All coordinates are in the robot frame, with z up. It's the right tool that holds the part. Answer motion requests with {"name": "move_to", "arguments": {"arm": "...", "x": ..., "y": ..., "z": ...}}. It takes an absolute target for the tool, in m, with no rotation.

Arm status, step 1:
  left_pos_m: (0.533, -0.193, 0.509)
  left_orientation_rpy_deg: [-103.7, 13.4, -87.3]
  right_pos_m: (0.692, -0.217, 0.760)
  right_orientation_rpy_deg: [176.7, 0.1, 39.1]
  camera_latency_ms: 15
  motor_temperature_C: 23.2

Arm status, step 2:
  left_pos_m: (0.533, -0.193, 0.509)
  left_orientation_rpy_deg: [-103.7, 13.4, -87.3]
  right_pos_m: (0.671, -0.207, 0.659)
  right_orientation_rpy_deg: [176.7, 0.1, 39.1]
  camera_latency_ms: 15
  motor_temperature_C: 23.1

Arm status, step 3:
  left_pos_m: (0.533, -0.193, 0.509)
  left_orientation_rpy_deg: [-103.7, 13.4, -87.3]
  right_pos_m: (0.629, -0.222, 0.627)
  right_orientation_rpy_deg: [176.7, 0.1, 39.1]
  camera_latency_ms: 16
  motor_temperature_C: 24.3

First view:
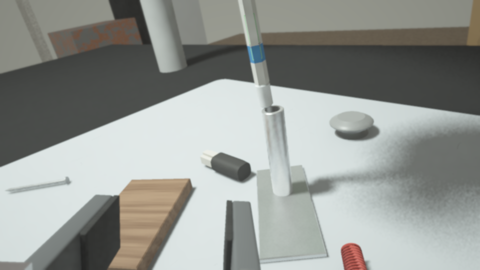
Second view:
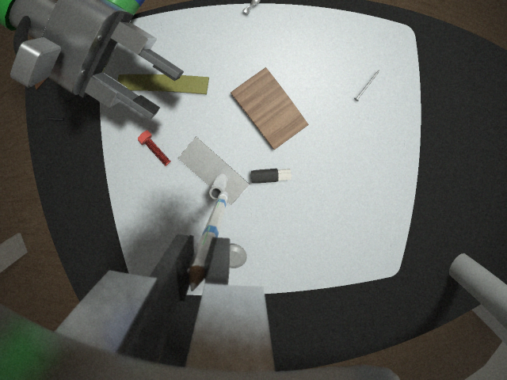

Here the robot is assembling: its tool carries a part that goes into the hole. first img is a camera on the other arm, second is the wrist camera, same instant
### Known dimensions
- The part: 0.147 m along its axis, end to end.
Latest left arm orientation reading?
[-103.7, 13.4, -87.3]

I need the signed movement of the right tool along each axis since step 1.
(-0.063, -0.005, -0.133)
